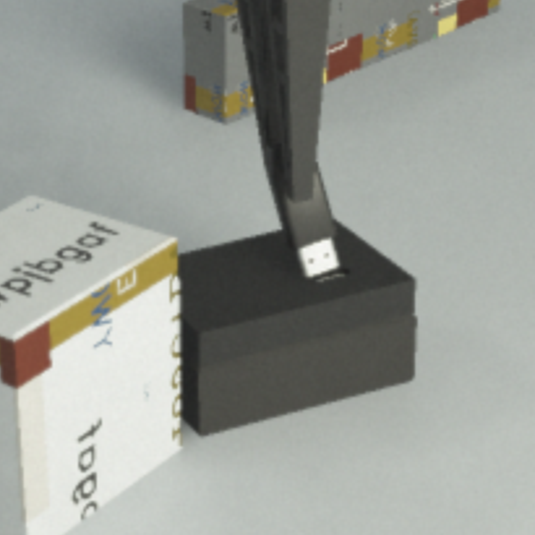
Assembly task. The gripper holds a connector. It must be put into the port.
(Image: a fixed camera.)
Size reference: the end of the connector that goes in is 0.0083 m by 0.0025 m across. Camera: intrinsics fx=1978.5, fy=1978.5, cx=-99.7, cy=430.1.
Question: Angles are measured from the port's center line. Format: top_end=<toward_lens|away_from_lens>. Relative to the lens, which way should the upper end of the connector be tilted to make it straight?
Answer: top_end=toward_lens
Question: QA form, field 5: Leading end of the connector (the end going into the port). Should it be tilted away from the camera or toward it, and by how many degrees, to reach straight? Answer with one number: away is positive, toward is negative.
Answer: 14°
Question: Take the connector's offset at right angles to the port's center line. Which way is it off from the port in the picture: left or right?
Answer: Left
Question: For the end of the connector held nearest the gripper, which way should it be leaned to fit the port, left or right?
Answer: right
